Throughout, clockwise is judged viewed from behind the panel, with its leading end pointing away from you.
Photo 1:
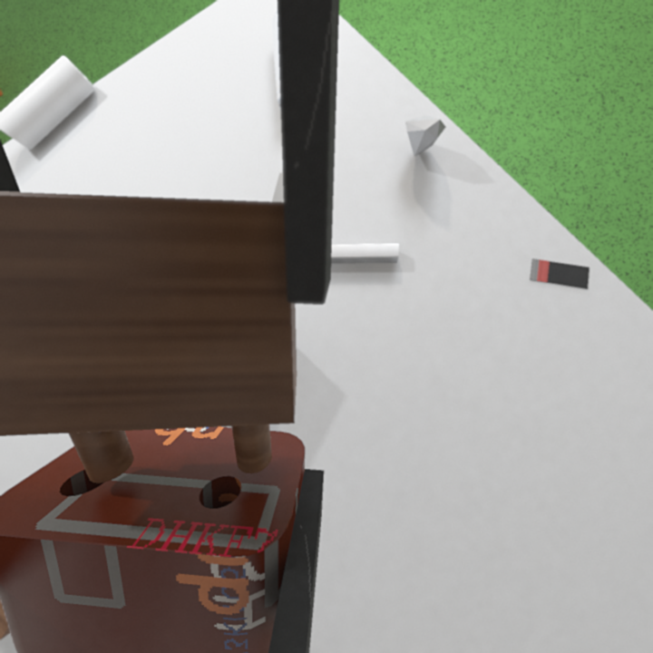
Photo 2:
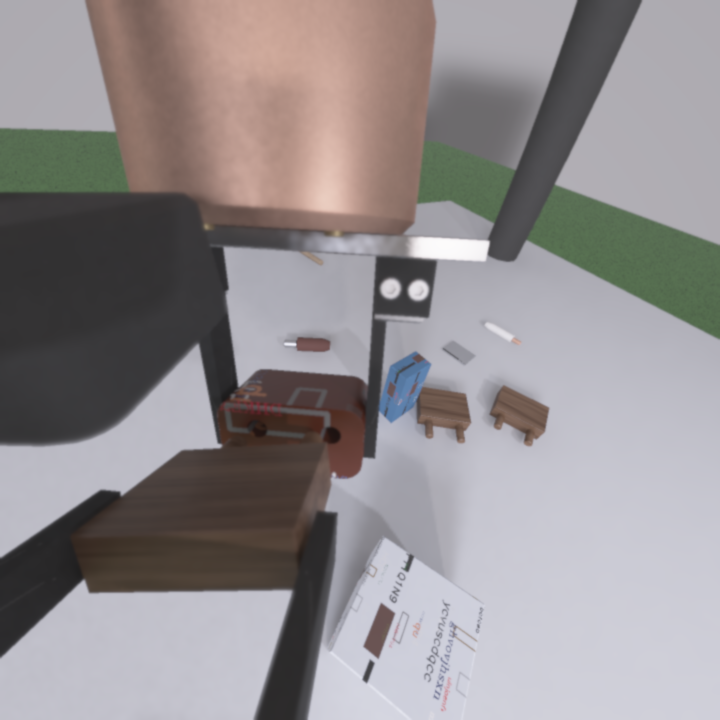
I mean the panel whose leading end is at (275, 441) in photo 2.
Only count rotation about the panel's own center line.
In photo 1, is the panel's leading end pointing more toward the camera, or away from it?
Away

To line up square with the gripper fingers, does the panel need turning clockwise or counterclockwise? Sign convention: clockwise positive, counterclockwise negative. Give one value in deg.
8.5
